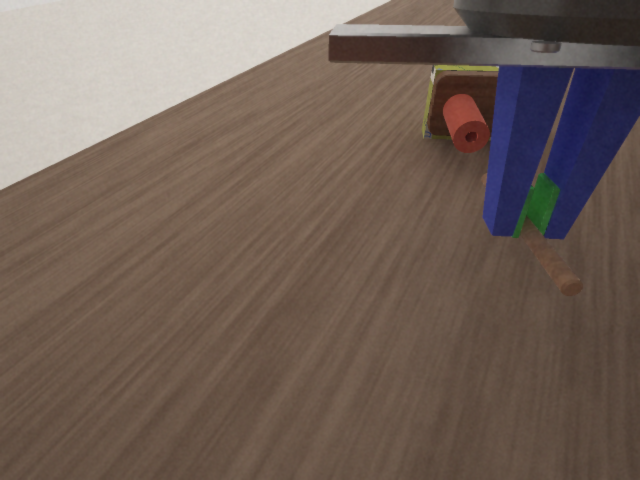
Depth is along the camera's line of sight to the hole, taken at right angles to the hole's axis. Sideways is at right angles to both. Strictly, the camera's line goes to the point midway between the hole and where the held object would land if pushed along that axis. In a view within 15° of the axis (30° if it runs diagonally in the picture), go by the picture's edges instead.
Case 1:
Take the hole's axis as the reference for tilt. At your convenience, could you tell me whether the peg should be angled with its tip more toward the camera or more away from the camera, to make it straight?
Toward
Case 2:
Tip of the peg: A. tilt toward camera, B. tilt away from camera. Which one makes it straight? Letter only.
A
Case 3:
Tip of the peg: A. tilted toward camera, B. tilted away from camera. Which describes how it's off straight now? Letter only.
B
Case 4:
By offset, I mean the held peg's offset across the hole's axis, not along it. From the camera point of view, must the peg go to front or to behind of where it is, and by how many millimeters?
To front, 2.9 mm
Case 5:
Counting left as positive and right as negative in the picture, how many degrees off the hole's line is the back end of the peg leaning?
-6°
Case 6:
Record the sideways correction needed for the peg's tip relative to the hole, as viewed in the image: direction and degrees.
Right, 6°
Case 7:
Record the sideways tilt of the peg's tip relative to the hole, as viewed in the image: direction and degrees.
Left, 6°
